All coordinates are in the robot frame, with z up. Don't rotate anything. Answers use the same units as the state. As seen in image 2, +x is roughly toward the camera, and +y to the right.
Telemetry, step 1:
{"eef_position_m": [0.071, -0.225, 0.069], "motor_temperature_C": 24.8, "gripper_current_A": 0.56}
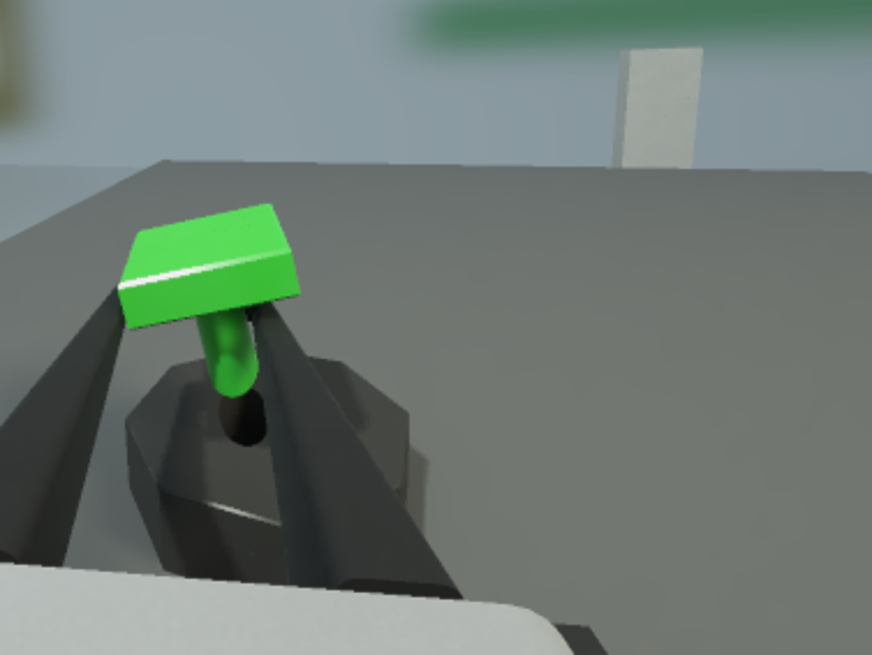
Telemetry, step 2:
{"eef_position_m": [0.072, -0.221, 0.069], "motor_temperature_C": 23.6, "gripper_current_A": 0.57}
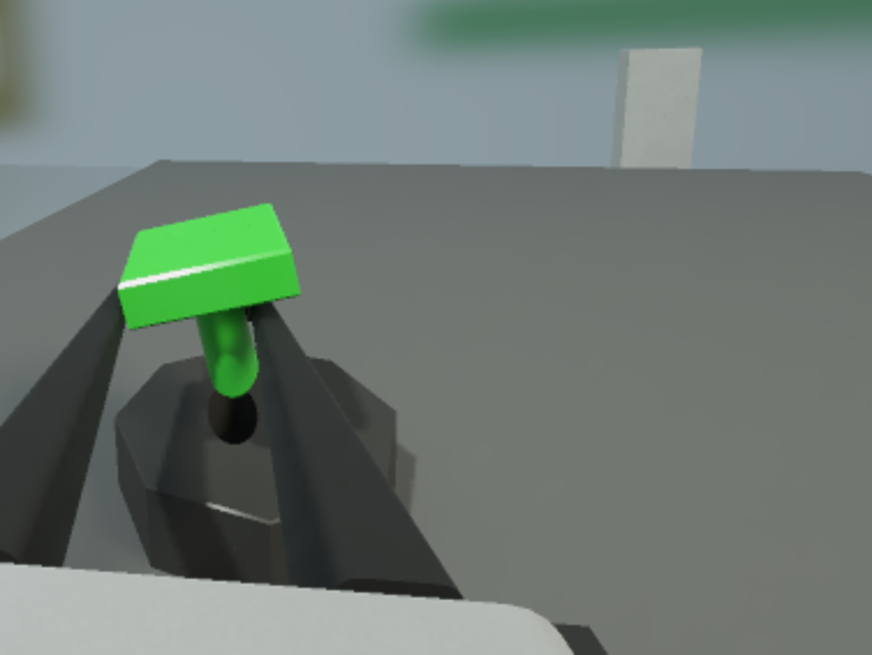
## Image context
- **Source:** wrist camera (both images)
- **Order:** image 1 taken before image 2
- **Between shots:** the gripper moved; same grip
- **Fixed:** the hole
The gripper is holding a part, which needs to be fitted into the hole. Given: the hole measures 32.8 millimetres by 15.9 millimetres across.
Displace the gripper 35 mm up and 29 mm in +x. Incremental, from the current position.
[0.029, 0.000, 0.035]
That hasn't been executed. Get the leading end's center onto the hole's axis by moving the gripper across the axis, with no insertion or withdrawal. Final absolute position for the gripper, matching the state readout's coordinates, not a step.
[0.060, -0.220, 0.069]
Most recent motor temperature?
23.6 C
